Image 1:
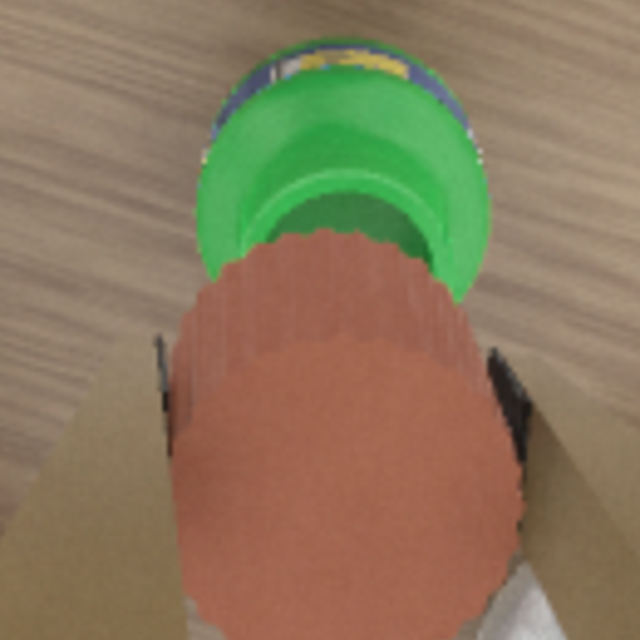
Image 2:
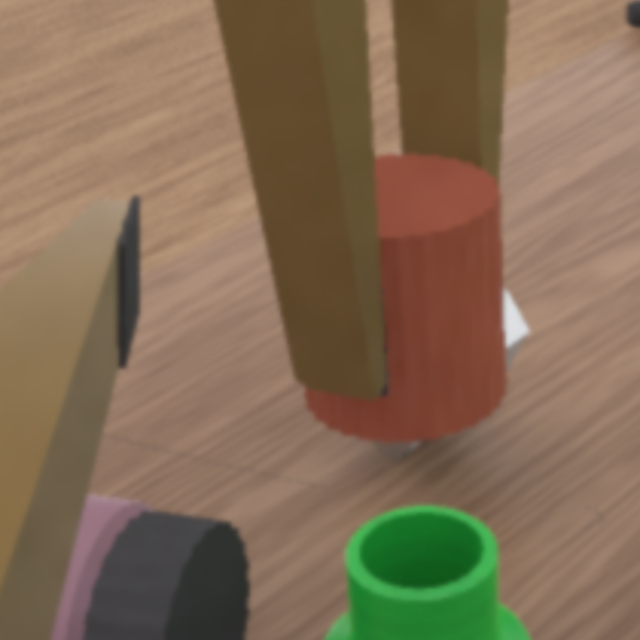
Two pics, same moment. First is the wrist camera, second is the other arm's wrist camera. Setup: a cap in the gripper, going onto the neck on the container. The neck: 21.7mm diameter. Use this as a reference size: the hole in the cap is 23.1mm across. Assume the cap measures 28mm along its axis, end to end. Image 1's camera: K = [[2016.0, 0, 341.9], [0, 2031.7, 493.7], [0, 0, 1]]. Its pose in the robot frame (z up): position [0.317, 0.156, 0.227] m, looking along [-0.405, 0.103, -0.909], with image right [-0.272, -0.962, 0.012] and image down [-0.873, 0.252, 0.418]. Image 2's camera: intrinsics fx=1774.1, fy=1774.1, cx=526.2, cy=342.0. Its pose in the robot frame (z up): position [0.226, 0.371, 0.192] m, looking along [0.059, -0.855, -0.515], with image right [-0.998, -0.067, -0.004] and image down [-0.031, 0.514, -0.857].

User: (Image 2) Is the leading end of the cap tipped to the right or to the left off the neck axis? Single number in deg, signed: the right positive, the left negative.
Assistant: 1
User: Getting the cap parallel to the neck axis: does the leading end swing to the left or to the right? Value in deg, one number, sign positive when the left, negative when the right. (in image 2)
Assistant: 1
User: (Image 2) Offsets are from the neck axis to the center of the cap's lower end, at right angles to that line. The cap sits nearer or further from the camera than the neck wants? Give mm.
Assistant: Nearer, 2 mm.
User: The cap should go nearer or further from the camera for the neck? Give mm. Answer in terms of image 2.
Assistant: Further, 2 mm.
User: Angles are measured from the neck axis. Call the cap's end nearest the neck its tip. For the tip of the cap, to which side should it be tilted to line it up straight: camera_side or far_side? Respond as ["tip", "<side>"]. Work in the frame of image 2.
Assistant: ["tip", "far_side"]
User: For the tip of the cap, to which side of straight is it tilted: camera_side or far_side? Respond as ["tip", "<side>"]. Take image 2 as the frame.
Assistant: ["tip", "camera_side"]
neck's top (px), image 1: [345, 278]
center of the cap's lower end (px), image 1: [324, 381]
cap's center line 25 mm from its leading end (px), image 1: [339, 493]
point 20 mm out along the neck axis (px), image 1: [348, 350]
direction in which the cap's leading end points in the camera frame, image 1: [-0.05, -0.38, 0.92]
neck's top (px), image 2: [421, 549]
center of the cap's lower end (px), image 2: [406, 390]
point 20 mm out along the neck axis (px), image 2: [416, 432]
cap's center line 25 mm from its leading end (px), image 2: [395, 218]
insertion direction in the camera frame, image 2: [0.00, 0.86, 0.52]
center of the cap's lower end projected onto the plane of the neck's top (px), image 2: [414, 558]
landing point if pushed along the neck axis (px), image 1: [323, 276]
